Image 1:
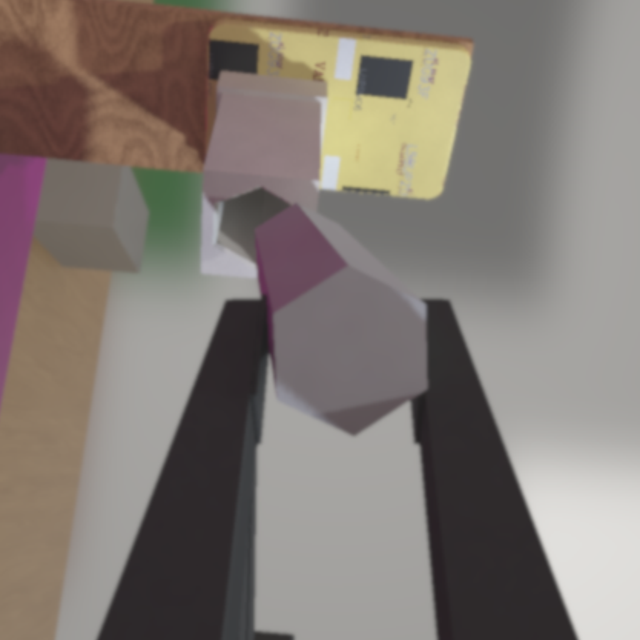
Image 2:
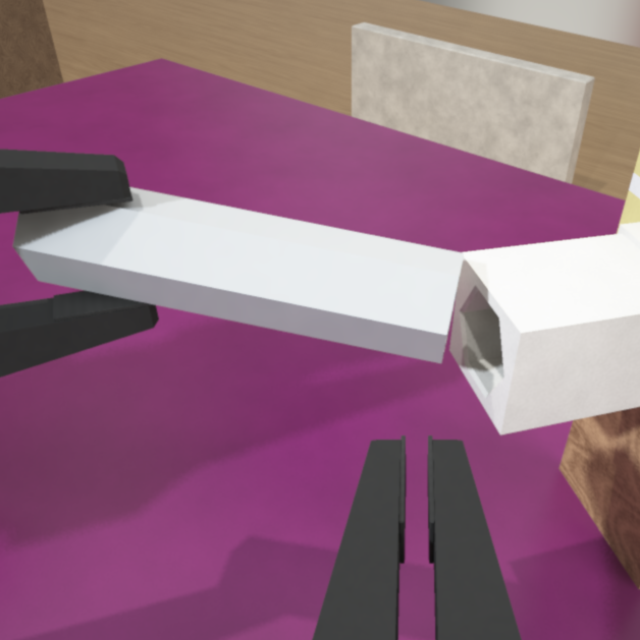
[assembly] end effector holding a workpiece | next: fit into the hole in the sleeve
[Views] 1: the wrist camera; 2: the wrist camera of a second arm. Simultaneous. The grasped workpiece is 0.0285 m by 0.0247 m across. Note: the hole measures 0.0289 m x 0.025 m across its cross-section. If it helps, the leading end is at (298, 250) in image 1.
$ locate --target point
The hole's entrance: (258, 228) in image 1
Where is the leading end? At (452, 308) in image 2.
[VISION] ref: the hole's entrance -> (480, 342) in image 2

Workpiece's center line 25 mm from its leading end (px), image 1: (305, 265)
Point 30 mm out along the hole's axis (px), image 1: (250, 292)
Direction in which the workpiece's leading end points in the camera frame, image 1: [-0.13, -0.12, 0.98]
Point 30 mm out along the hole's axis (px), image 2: (373, 359)
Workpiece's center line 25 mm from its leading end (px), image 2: (357, 289)
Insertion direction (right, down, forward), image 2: [0.94, -0.16, 0.29]
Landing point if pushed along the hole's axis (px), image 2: (486, 303)
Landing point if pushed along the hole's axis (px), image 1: (299, 232)

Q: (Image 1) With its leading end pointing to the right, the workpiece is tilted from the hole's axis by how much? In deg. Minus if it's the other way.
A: -4

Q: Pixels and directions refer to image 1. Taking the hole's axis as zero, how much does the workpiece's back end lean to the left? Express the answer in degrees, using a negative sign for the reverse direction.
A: -4

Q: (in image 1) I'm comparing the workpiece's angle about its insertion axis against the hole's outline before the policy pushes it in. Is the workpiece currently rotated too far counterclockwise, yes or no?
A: Yes.

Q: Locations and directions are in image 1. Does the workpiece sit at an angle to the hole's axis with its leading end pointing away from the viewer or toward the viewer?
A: Away

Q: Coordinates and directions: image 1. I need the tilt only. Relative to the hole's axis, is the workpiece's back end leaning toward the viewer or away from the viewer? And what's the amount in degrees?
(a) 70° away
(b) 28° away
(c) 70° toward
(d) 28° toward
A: d
